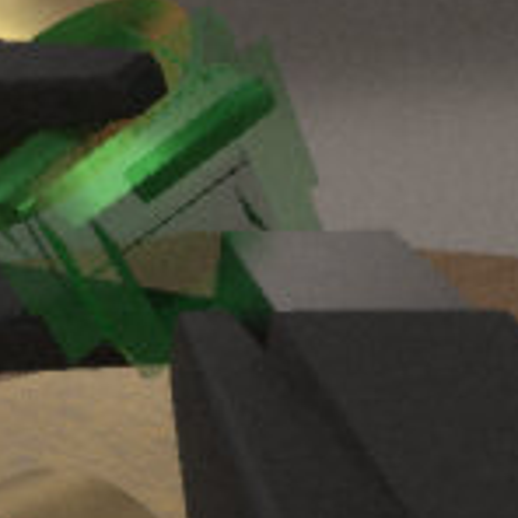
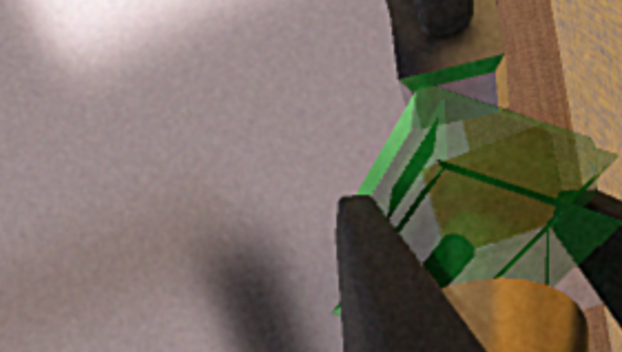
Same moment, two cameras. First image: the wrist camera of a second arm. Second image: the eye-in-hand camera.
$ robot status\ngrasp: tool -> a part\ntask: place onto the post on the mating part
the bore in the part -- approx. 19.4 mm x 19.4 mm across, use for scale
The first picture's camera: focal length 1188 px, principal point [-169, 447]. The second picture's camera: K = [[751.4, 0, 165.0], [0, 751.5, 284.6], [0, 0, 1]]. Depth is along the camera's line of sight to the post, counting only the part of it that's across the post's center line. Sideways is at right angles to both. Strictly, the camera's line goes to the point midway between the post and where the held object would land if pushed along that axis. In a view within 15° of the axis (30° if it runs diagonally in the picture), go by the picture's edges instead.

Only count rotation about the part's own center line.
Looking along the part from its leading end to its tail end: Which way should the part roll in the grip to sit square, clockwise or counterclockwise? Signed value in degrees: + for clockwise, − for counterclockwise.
12.9

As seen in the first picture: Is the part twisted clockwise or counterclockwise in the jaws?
counterclockwise

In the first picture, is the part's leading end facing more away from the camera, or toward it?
toward

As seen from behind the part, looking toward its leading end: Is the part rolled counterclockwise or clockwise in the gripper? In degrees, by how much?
clockwise, 12.9°

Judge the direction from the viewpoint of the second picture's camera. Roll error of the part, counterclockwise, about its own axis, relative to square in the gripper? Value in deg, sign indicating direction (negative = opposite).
-12.9

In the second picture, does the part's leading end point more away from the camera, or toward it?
away
